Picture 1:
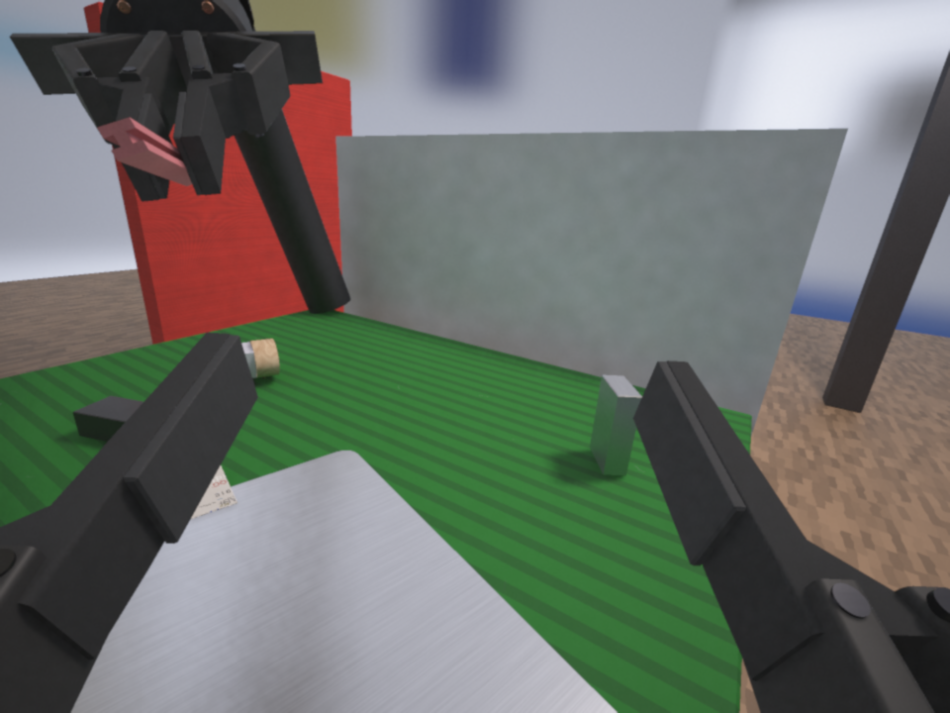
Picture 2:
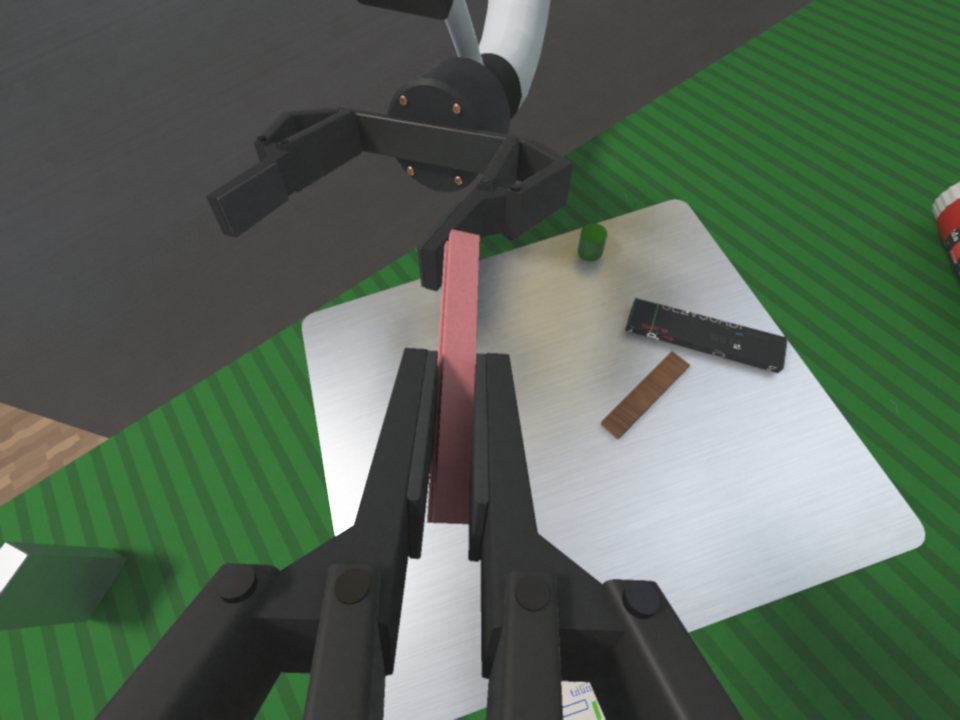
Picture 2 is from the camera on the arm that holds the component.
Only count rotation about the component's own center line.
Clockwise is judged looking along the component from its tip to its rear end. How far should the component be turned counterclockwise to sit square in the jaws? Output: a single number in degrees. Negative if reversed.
-14.0
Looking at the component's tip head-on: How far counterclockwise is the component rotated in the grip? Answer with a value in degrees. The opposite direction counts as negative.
14.0
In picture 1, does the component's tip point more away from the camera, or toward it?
toward
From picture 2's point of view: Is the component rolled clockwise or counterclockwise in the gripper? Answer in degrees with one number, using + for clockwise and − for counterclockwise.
14.0
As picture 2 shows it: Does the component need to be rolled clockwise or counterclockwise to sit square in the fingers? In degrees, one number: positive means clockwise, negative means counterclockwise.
-14.0
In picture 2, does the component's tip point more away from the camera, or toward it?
away
